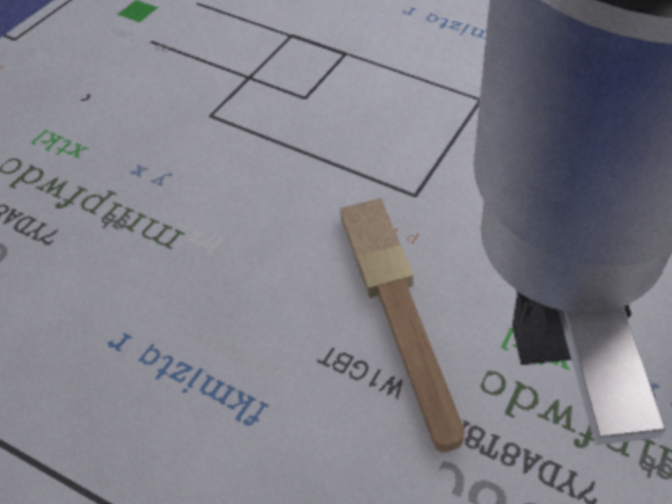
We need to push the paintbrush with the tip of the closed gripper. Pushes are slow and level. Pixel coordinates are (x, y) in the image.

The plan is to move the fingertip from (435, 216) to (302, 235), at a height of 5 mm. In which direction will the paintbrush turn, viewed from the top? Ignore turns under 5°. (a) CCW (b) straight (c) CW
a

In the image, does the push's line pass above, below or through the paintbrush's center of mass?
Above it

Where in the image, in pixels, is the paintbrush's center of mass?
(396, 299)

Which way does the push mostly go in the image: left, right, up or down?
left
